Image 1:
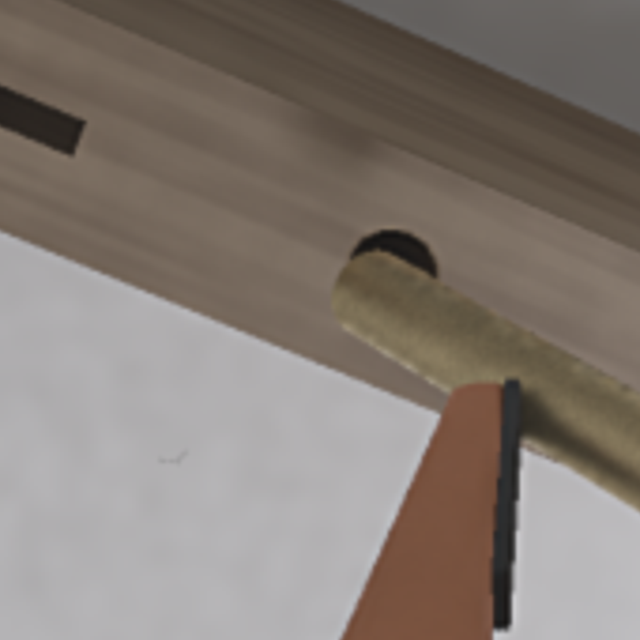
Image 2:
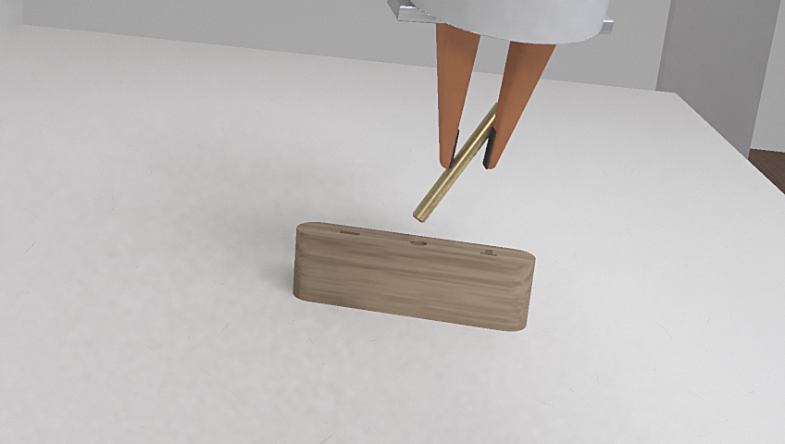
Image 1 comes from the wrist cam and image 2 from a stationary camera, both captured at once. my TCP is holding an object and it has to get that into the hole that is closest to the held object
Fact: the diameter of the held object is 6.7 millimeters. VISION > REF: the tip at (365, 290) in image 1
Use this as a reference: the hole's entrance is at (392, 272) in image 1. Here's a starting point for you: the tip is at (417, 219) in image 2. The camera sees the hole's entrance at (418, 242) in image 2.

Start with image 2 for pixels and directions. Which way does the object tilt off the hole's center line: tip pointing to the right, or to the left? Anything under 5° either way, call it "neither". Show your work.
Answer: Tip at (417, 219)
50 mm back along its center line: (486, 128)
If it were straight, that would be at (428, 107)
The difference has a component of 60.3 px to the right
At about 2.32 px/mm, that's 60.3 / 2.32 = 26.0 mm
Its tail end leans asin(26.0 / 50) = 31° that way, so its tip points to the left
Final answer: left

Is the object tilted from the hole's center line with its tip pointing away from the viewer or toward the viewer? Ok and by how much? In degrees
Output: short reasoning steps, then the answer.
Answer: If it were straight, the object would be seen about 73° from end-on
It's seen about 87° from end-on
Its tail end leans 87 - 73 = 14° away from the viewer, so its tip points toward the viewer
Final answer: 14° toward

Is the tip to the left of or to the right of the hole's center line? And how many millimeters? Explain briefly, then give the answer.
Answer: Tip at (417, 219), hole at (418, 242)
Gap along the axis ≈ 10.0 mm
Pushed straight in, it lands at (415, 240)
Its miss has a component of 3.7 px to the left
Scale that way ≈ 2.26 px/mm
Offset = 3.7 / 2.26 = 1.6 mm
Final answer: 1.6 mm left

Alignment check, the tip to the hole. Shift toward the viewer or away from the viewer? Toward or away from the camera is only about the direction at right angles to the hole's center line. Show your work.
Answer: Image 2: tip at (417, 219), hole at (418, 242)
Image 1: tip at (365, 290), hole at (392, 272)
Let g be the gap along the axis, d the offset away from image 2's camera, and s the offset to the right in image 2
s ≈ -1.6 mm
In image 2 it looks 10.1 mm out along the axis: 0.95 g + 0.32 d = 10.1
In image 1 it looks 1.8 mm out along the axis: 0.37 g - 0.93 d + 0.03 s = 1.8
Solving: g = 10.0 mm, d = 2.0 mm
Final answer: toward

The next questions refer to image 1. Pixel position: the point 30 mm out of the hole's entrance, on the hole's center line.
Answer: (350, 428)

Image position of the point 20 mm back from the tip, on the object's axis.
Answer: (499, 368)

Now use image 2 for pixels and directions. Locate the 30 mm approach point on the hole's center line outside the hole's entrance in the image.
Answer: (425, 177)

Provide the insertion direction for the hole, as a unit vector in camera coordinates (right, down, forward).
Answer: [-0.09, 0.95, 0.30]

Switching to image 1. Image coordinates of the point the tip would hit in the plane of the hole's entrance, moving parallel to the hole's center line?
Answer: (379, 244)

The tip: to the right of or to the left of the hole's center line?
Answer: left
